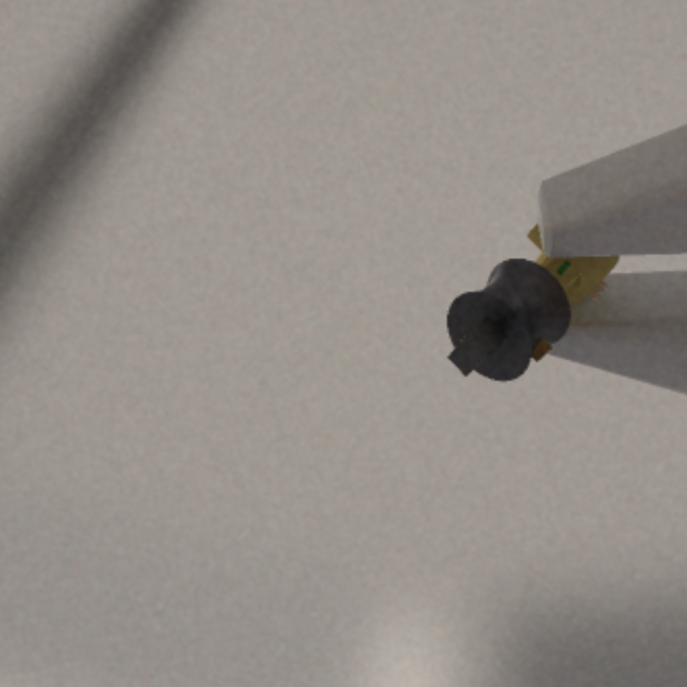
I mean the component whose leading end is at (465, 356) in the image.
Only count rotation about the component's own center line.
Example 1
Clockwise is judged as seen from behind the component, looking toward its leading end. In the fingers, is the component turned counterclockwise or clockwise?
counterclockwise
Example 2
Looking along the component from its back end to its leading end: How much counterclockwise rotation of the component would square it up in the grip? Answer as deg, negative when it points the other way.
-32
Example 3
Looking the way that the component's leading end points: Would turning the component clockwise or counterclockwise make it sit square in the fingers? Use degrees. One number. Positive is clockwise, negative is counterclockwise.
32
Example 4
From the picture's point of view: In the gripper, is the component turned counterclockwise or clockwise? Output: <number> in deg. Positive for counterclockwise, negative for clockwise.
-32
